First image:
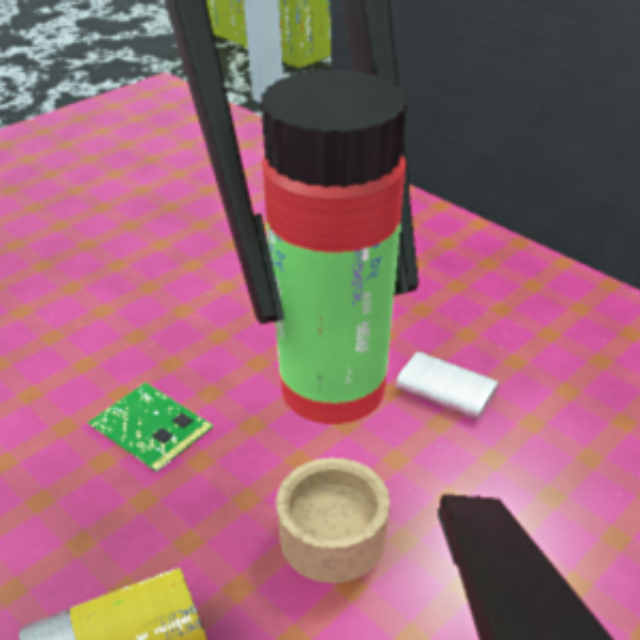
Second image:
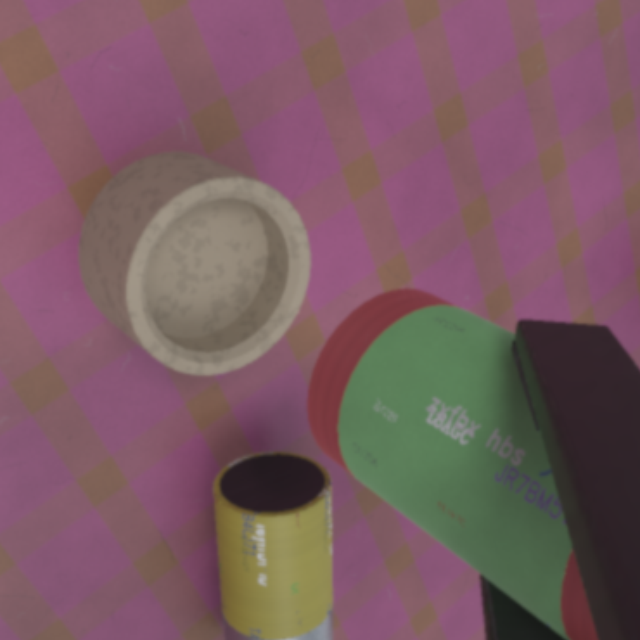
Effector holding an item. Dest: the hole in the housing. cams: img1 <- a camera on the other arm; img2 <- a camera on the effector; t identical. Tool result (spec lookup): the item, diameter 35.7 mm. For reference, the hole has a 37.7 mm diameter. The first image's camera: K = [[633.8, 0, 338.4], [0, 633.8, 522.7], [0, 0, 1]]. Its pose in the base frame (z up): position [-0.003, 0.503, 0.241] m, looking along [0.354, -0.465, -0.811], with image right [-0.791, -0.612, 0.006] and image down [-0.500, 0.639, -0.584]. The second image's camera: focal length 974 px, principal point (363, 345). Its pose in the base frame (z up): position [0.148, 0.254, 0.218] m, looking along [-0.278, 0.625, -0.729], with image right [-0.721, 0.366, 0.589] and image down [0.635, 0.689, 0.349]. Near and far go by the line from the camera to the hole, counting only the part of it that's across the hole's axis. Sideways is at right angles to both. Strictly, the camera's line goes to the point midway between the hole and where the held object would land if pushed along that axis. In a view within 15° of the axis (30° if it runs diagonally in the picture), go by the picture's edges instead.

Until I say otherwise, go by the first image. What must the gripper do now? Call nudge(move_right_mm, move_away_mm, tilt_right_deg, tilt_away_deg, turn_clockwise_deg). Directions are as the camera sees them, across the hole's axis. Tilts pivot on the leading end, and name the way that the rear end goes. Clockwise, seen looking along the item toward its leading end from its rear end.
nudge(-0.2, -0.4, 0, 0, 0)
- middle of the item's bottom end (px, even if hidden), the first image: (333, 391)
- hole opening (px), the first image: (333, 500)
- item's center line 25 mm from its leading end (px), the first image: (333, 331)
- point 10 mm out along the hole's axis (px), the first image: (333, 485)
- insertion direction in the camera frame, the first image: [-0.01, 0.58, 0.81]
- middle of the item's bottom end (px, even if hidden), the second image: (381, 376)
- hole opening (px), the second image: (224, 279)
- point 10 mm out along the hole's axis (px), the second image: (246, 293)
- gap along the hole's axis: 60.8 mm
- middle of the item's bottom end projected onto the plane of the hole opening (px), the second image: (223, 278)
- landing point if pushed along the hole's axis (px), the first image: (333, 499)
